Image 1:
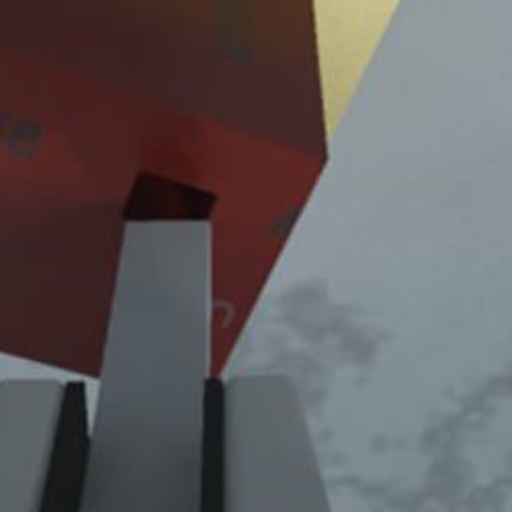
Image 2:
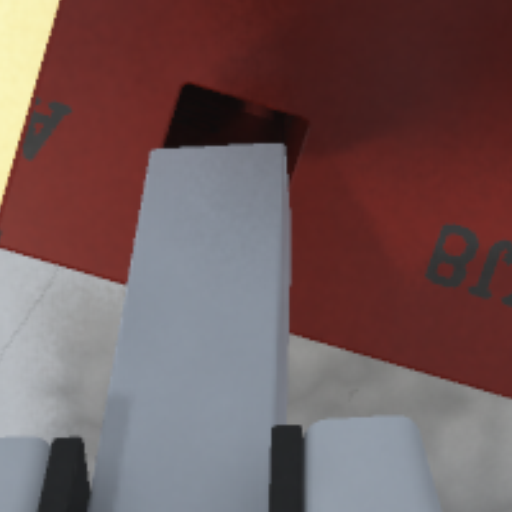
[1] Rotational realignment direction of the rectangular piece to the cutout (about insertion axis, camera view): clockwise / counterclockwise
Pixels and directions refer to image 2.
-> clockwise
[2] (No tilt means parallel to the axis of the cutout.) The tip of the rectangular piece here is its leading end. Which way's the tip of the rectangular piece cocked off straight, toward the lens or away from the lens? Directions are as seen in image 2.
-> Toward
